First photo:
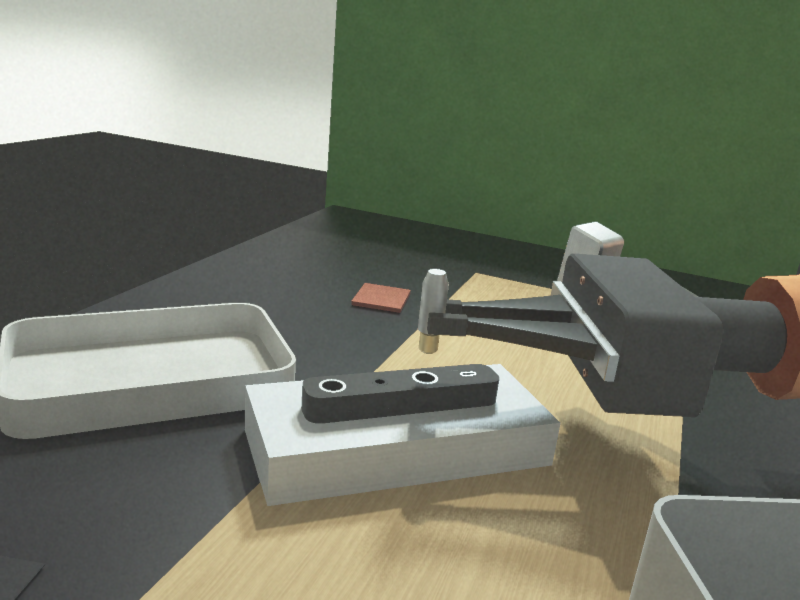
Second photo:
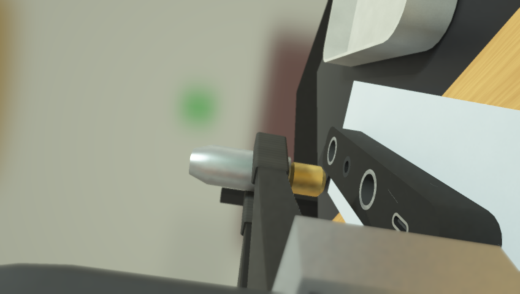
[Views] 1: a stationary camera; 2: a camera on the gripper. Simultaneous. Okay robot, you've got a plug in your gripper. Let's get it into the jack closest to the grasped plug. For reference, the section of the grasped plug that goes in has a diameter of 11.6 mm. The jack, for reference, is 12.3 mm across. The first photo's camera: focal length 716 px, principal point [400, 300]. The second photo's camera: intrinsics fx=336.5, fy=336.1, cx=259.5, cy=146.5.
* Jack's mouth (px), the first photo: [425, 377]
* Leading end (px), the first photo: [427, 351]
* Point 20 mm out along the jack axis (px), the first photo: [428, 347]
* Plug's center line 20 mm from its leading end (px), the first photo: [431, 320]
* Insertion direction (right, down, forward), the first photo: [-0.09, 0.93, 0.36]
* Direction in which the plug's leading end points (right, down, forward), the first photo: [-0.09, 0.93, 0.35]
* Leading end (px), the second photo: [322, 182]
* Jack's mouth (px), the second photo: [367, 189]
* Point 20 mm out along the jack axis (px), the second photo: [316, 181]
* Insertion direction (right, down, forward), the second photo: [0.99, 0.16, 0.07]
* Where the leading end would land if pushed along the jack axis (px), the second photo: [367, 189]
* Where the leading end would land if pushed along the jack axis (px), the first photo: [424, 377]
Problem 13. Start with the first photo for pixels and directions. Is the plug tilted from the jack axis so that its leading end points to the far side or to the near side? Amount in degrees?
0°
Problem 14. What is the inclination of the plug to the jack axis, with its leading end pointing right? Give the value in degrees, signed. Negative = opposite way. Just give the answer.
0
